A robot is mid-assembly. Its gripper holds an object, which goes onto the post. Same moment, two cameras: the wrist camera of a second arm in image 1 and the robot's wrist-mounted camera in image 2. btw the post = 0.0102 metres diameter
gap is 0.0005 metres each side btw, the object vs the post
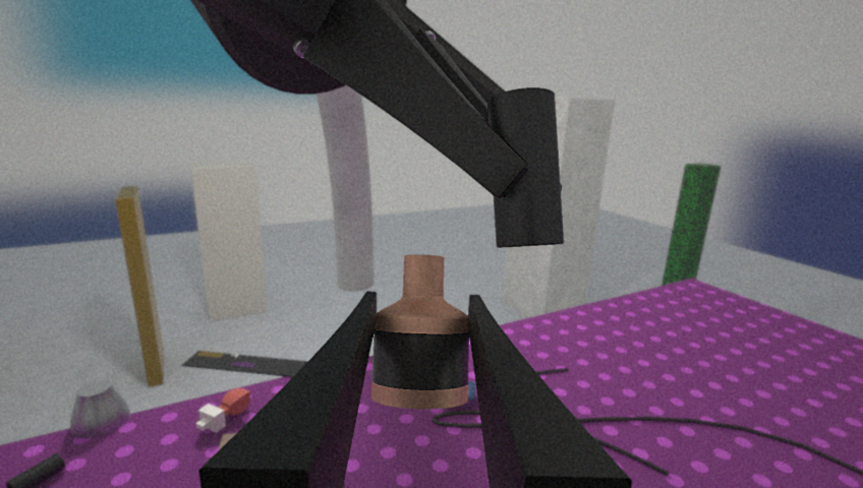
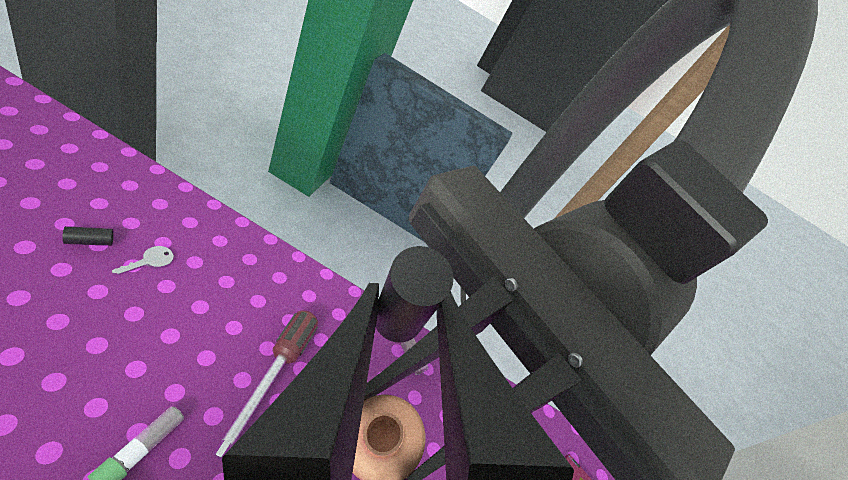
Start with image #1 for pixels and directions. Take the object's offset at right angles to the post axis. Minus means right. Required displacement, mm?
23.9 mm
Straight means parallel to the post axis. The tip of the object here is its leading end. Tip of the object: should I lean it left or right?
Left.
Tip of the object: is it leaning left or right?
Right.
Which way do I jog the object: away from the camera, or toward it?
away
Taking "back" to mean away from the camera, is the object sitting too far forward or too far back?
too far forward
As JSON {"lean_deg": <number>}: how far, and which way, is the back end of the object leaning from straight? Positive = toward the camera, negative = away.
{"lean_deg": 7}
